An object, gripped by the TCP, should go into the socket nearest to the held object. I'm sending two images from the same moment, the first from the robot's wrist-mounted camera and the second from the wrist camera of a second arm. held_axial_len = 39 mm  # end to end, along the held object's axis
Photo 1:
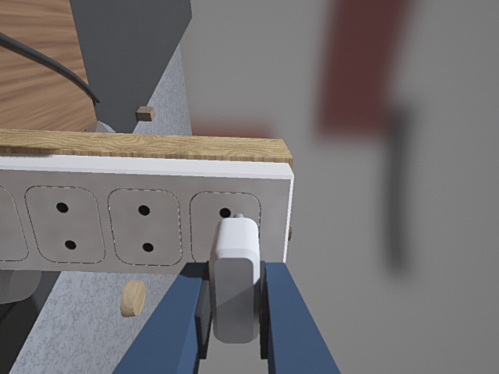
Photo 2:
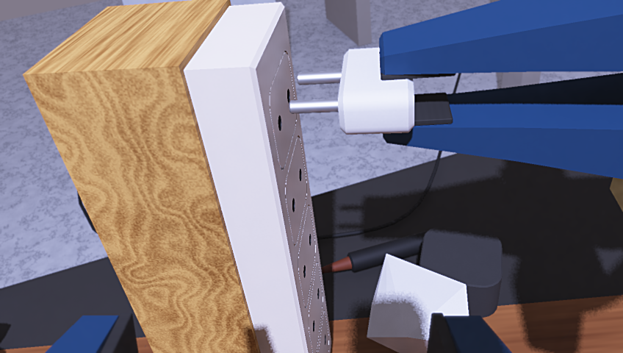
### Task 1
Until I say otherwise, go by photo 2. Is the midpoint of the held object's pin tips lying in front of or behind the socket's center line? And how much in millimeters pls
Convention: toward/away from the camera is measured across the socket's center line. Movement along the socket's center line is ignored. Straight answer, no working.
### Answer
3.4 mm in front
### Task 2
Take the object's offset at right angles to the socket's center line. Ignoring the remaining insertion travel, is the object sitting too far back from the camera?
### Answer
No.
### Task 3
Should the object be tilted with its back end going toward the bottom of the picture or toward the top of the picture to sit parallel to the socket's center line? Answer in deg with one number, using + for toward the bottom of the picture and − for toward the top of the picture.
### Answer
0
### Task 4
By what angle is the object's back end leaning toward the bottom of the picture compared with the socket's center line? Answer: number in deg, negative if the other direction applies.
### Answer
0
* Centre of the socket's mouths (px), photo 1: (225, 231)
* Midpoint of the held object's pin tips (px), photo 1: (238, 236)
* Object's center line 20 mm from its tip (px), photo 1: (237, 264)
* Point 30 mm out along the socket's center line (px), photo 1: (218, 274)
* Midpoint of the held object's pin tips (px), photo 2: (294, 92)
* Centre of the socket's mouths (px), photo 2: (284, 109)
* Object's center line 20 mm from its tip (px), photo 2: (352, 89)
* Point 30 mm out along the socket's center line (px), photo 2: (370, 105)
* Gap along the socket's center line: 4.3 mm
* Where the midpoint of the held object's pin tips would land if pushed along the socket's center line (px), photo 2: (281, 93)
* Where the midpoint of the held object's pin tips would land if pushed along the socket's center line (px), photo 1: (239, 231)
